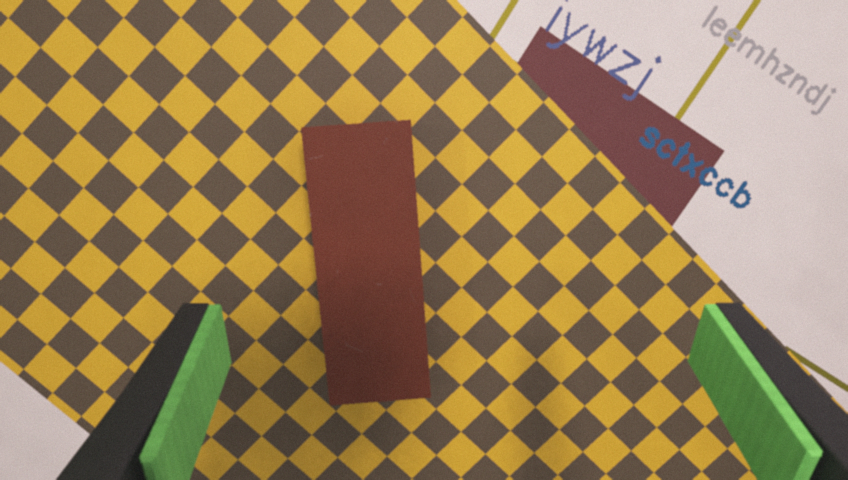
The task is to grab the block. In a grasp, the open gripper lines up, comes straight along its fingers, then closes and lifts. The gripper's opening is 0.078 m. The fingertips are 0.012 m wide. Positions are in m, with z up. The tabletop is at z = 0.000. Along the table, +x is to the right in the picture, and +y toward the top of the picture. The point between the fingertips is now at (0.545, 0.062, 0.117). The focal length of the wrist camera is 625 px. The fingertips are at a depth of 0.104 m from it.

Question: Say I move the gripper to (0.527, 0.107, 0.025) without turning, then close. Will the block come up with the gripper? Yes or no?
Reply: No

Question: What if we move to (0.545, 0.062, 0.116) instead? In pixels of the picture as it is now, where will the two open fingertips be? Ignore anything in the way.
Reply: (229, 330) and (690, 329)

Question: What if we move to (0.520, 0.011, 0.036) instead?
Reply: (226, 409) and (480, 407)
